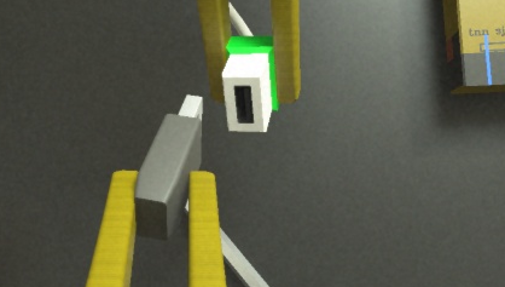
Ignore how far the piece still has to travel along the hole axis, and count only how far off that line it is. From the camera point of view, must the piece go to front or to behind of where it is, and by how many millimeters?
To front, 7.2 mm
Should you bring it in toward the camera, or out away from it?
In toward the camera
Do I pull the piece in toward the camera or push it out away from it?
Pull it in toward the camera, 7.2 mm.
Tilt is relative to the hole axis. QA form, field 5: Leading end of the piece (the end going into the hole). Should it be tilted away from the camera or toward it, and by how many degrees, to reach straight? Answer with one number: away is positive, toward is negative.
3°
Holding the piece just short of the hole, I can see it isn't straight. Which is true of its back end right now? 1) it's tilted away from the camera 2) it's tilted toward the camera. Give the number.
1
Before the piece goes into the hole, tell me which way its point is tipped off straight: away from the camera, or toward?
Toward
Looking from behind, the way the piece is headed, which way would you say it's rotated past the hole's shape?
Clockwise.
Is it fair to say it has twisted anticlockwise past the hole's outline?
No
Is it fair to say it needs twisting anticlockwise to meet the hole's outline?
Yes
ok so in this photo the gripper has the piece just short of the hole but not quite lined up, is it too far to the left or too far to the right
too far to the left
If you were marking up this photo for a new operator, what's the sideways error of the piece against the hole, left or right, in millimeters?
Left, 12.0 mm
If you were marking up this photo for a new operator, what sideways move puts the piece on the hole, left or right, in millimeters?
Right, 12.0 mm
